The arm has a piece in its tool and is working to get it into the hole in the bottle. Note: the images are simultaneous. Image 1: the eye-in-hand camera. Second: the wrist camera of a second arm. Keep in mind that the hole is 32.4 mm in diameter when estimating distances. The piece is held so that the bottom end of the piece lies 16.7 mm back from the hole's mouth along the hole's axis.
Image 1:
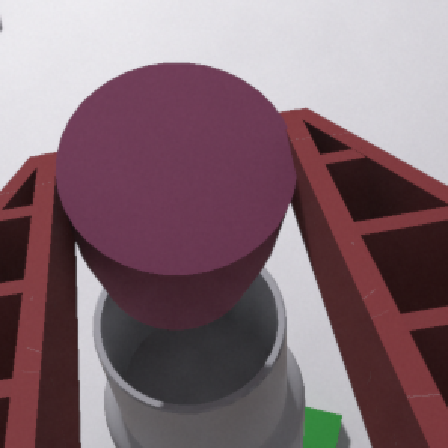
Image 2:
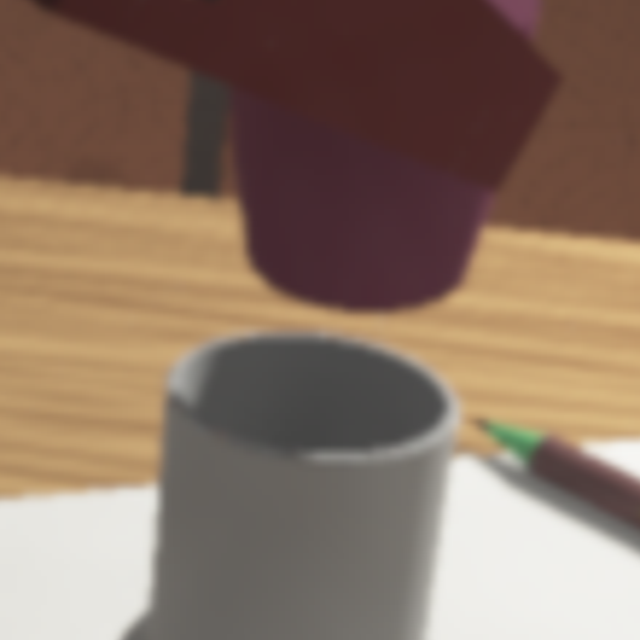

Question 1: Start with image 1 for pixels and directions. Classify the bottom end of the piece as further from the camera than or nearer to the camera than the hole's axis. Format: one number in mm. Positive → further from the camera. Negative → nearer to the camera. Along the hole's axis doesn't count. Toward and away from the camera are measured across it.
+4.6
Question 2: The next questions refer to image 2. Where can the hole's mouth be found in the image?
(312, 391)
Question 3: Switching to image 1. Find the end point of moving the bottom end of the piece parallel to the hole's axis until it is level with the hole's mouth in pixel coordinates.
(183, 297)
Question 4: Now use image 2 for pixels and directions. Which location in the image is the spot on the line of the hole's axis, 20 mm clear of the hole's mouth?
(328, 238)
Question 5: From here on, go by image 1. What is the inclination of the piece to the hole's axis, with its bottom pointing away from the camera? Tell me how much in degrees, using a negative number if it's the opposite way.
+5
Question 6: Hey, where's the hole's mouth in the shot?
(188, 320)
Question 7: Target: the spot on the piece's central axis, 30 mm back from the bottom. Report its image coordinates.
(175, 176)
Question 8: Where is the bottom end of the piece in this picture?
(175, 256)
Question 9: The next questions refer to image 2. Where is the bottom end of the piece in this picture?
(356, 257)
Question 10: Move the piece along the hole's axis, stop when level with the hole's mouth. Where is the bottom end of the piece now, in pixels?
(342, 383)
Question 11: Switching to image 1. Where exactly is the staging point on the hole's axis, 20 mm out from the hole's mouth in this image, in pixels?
(178, 272)
